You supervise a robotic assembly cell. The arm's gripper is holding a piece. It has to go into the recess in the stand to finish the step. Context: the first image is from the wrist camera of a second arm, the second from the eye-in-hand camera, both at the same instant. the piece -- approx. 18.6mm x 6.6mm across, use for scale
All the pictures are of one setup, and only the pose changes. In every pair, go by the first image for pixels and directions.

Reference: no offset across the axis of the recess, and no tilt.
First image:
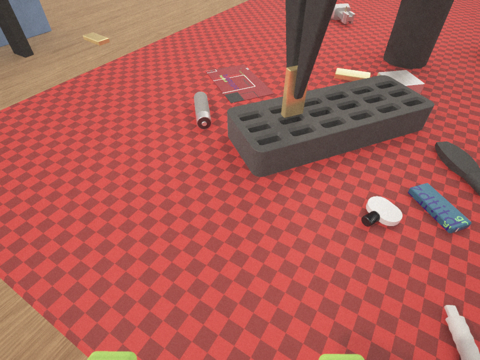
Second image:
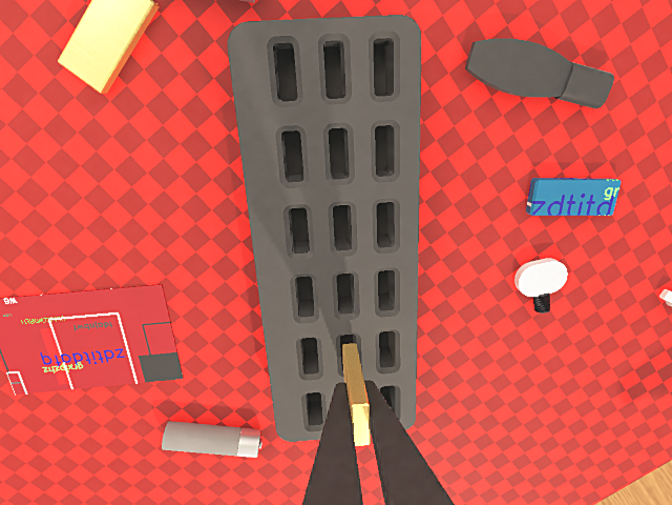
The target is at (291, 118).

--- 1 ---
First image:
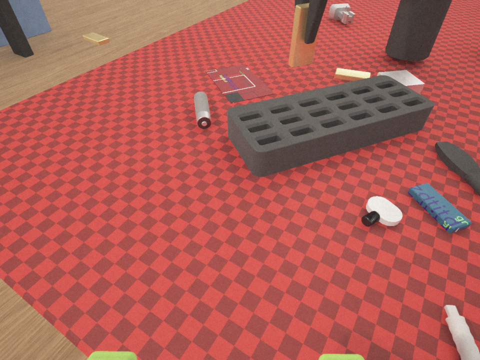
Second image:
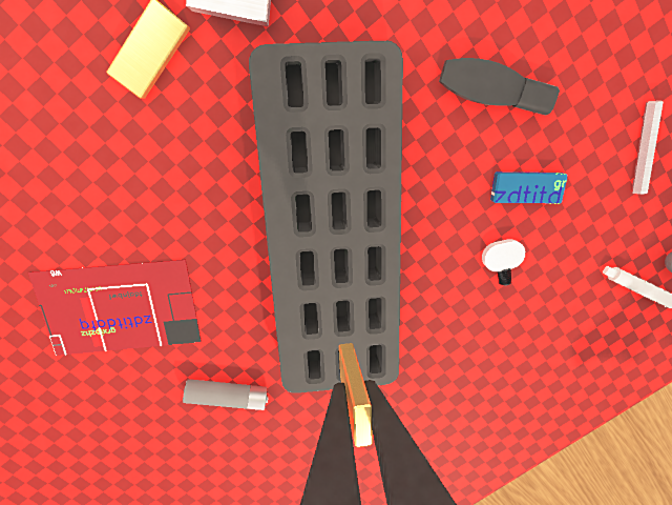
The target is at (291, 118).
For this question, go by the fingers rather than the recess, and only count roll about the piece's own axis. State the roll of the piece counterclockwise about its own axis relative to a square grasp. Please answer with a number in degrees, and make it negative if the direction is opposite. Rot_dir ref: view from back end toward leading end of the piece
0
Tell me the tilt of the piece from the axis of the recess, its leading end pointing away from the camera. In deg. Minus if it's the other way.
2
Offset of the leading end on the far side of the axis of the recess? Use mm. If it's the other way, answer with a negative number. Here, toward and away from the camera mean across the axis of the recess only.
5
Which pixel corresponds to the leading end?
(300, 64)
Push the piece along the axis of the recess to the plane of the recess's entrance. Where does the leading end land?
(292, 115)
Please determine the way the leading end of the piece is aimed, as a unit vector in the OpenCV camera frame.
[-0.01, 0.69, 0.72]

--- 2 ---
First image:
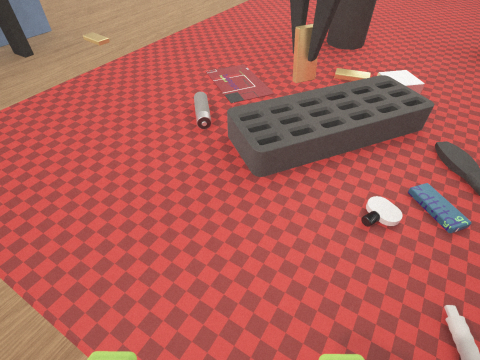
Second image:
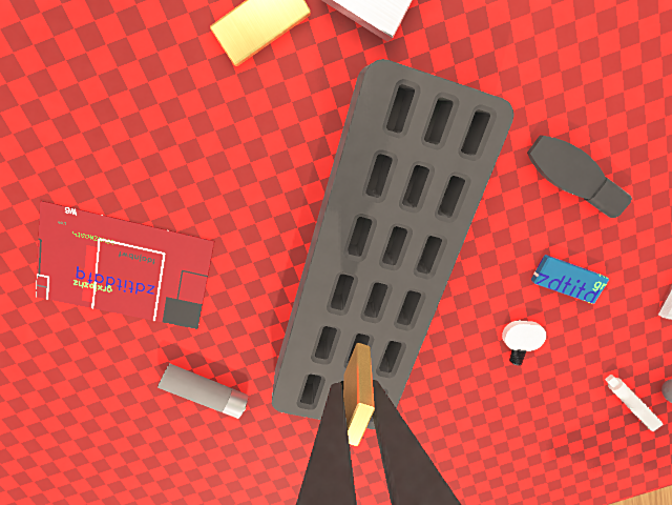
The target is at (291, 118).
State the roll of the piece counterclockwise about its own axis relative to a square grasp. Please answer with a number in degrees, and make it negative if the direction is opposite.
-22
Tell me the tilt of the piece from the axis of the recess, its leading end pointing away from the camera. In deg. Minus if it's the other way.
-4
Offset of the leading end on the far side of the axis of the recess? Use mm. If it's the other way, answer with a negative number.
14
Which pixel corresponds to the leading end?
(303, 80)
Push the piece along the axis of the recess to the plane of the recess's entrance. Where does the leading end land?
(298, 111)
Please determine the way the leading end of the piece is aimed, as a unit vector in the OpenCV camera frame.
[0.06, 0.77, 0.64]

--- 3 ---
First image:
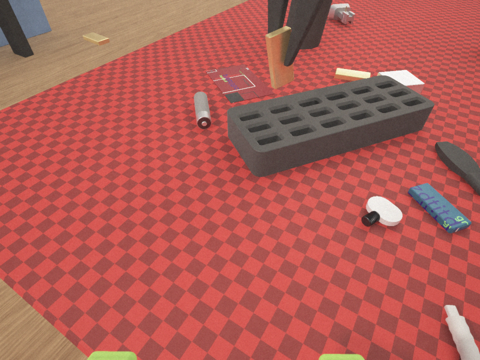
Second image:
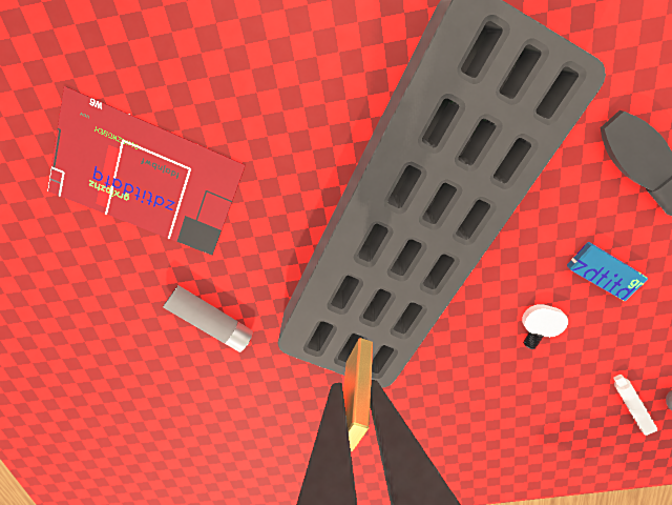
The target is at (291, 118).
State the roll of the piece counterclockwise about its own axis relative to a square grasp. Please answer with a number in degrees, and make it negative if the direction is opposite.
-20
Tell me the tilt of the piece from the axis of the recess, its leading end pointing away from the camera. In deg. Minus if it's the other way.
5
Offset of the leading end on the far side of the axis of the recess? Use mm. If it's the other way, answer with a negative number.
3
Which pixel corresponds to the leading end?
(282, 83)
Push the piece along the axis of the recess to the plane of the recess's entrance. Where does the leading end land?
(279, 116)
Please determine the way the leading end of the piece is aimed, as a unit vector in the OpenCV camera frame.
[0.19, 0.66, 0.73]

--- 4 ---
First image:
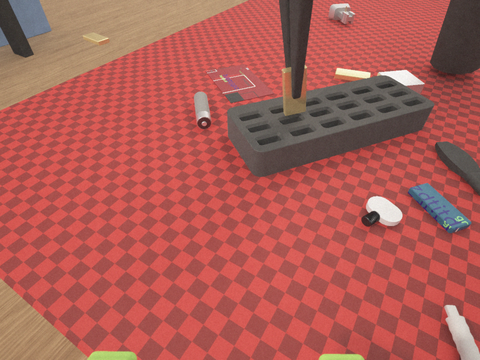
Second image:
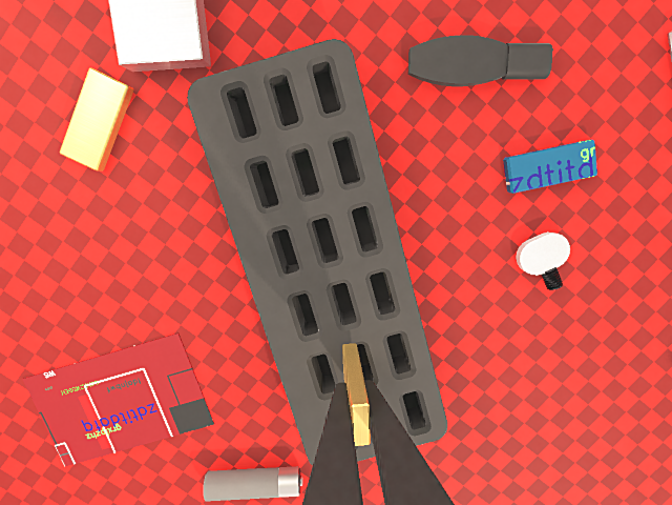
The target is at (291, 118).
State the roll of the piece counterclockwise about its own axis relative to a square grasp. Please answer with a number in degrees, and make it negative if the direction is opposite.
0
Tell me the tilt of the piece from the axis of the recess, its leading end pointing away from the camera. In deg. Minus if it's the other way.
6
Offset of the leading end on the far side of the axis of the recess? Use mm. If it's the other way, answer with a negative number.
6
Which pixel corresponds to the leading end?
(294, 112)
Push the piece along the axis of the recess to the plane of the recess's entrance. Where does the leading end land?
(294, 115)
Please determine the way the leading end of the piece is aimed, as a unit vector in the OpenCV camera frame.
[0.14, 0.66, 0.74]

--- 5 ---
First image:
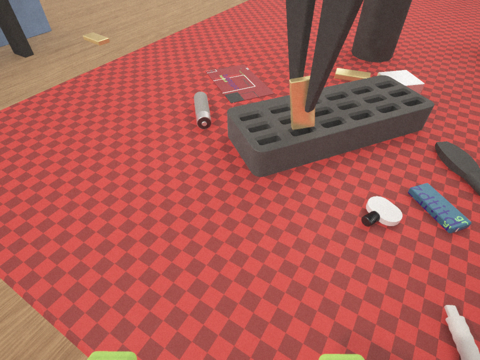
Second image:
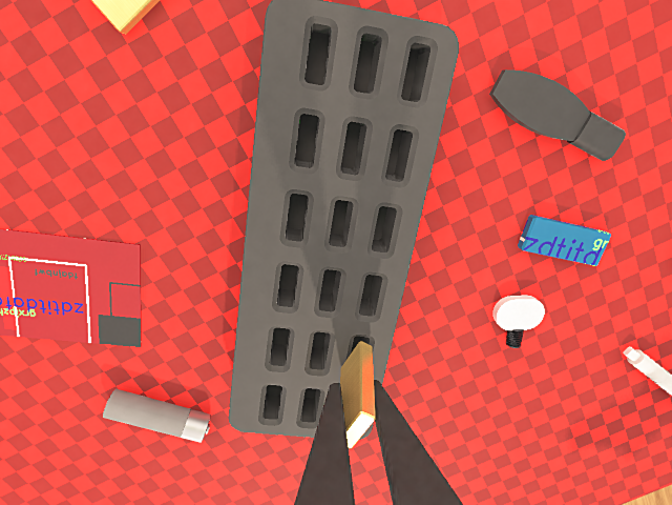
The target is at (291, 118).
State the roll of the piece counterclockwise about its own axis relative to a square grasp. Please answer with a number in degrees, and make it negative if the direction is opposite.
-31
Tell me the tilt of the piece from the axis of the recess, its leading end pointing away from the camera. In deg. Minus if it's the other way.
0
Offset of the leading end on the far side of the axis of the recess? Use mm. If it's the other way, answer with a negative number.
-13
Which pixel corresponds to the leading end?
(302, 126)
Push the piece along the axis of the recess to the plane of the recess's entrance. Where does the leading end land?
(302, 128)
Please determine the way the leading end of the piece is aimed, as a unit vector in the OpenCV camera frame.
[0.15, 0.73, 0.66]
